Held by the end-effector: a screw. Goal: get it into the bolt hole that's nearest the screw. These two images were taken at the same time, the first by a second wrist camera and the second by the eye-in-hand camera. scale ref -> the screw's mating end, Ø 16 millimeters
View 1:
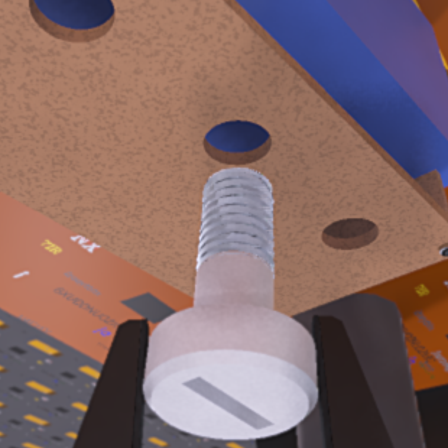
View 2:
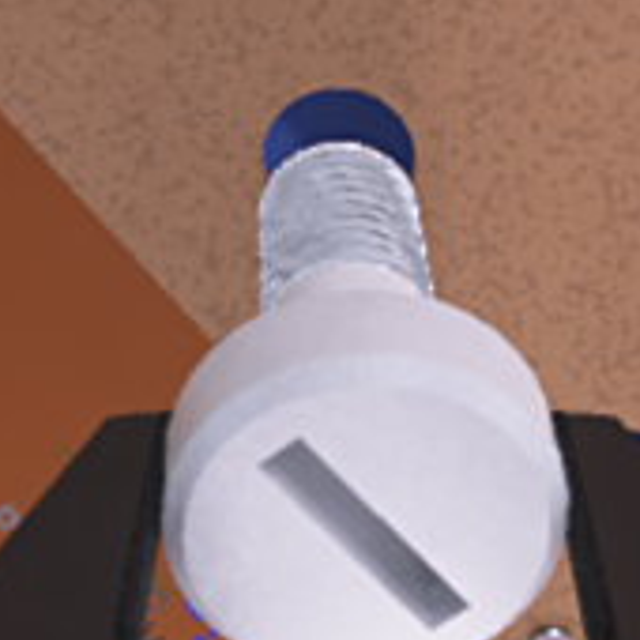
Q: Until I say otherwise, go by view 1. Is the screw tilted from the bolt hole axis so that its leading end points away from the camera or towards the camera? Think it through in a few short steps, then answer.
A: If it were straight, the screw would be seen about 53° from end-on
It's seen about 46° from end-on
Its tail end leans 53 - 46 = 7° towards the camera, so its leading end points away from the camera
=> away
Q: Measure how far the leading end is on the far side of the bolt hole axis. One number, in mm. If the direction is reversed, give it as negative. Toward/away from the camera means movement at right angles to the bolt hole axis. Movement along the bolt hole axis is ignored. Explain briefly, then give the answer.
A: View 1: leading end at (238, 190), bolt hole at (237, 143)
View 2: leading end at (337, 211), bolt hole at (338, 162)
Let g be the gap along the axis, d the offset away from view 1's camera, and s the offset to the right in view 1
s ≈ -0.1 mm
In view 1 it looks 10.5 mm out along the axis: 0.76 g + 0.65 d = 10.5
In view 2 it looks 4.8 mm out along the axis: 0.34 g - 0.94 d + 0.04 s = 4.8
Solving: g = 13.9 mm, d = -0.1 mm
=> -0.1
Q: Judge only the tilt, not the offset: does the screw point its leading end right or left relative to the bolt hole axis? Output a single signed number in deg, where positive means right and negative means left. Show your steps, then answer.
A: Leading end at (238, 190)
50 mm back along its center line: (230, 399)
If it were straight, that would be at (244, 412)
The difference has a component of 13.9 px left
At about 5.66 px/mm, that's 13.9 / 5.66 = 2.5 mm
Its tail end leans asin(2.5 / 50) = 3° that way, so its leading end points right
=> 3
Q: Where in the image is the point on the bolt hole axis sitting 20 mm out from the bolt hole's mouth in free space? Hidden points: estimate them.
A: (239, 212)
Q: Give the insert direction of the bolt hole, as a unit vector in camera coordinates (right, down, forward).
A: [-0.02, -0.78, 0.63]
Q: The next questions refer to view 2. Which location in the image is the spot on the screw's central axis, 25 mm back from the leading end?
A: (350, 348)
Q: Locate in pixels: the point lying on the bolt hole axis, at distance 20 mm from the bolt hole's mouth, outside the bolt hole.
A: (336, 234)
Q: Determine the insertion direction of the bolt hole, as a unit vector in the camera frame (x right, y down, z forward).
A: [0.00, -0.41, 0.91]
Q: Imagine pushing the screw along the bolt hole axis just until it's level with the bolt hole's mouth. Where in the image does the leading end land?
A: (339, 162)
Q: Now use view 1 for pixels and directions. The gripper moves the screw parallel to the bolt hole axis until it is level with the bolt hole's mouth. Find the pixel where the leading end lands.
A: (237, 143)
